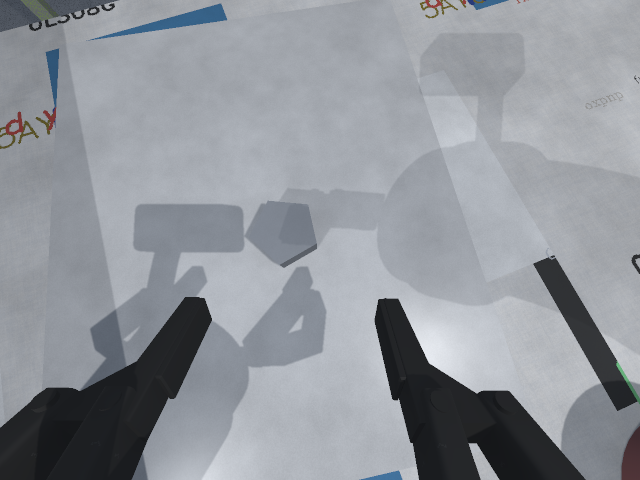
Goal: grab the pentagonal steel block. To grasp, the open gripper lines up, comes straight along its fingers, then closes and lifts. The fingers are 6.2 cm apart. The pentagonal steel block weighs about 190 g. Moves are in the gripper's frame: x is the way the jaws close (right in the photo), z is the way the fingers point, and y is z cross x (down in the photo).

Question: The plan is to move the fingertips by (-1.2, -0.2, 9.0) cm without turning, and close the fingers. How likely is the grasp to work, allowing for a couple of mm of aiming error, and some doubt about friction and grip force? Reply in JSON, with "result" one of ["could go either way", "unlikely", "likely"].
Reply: {"result": "could go either way"}

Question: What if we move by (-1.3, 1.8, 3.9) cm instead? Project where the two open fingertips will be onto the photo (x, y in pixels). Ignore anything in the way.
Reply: (222, 275) and (335, 276)

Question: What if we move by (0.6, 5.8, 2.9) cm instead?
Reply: (261, 337) and (364, 338)

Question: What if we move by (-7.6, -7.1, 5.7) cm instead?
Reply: (38, 81) and (188, 82)

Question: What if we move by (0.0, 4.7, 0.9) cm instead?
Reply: (238, 359) and (360, 359)

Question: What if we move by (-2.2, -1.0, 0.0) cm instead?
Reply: (137, 288) and (315, 289)

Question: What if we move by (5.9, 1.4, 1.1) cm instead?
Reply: (360, 311) and (500, 312)

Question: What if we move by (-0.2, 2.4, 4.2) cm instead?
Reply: (245, 280) and (353, 280)

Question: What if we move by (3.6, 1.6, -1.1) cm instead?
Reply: (306, 362) and (474, 363)
